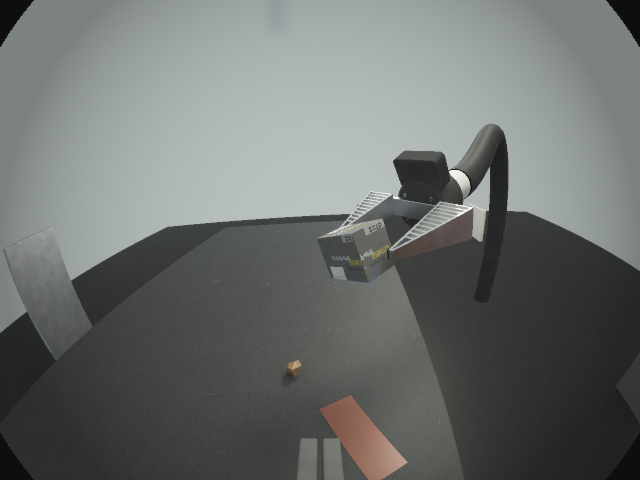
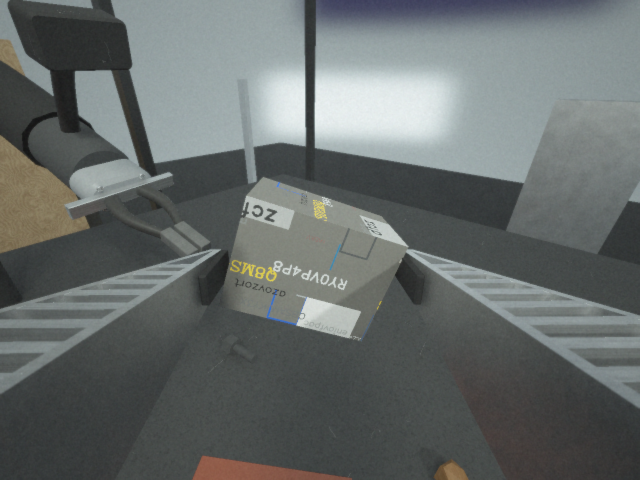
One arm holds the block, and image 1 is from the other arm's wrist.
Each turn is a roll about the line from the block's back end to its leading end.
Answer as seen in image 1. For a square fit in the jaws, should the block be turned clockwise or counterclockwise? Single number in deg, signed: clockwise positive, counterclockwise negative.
+18.4
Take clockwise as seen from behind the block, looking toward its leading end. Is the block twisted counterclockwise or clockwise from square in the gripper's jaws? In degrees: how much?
18.4° clockwise
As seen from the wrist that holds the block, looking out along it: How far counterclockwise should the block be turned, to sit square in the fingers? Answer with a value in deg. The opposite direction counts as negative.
+18.4
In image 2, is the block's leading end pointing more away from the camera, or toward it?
Away
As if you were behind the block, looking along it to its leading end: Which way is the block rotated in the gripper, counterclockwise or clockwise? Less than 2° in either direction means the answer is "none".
Clockwise
